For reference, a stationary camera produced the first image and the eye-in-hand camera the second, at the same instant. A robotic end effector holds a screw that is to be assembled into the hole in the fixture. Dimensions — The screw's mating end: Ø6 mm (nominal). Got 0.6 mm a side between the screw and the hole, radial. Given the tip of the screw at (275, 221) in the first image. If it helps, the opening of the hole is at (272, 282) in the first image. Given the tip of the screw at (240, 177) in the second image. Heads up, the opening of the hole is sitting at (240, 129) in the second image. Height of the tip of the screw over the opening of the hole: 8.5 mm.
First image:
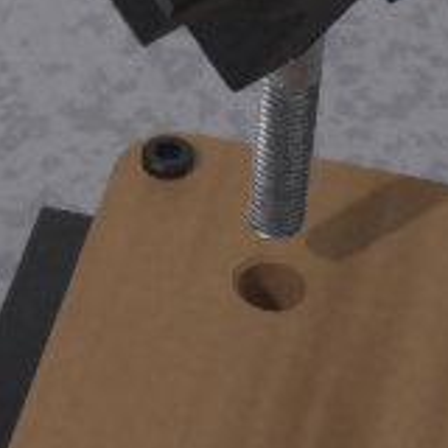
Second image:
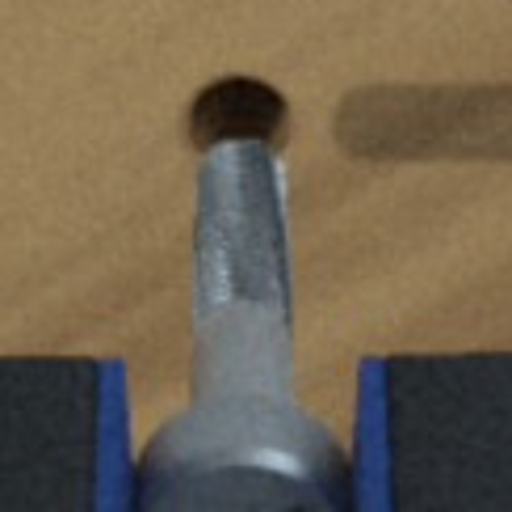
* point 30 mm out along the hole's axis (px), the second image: (242, 355)
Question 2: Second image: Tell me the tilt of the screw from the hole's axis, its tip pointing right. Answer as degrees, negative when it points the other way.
0
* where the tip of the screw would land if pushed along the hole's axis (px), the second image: (239, 122)
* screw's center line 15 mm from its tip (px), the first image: (287, 114)
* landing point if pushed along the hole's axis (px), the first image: (269, 279)
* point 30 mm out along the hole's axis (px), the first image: (296, 67)
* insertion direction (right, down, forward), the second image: [-0.01, -0.47, 0.88]
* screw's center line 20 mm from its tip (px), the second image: (241, 334)
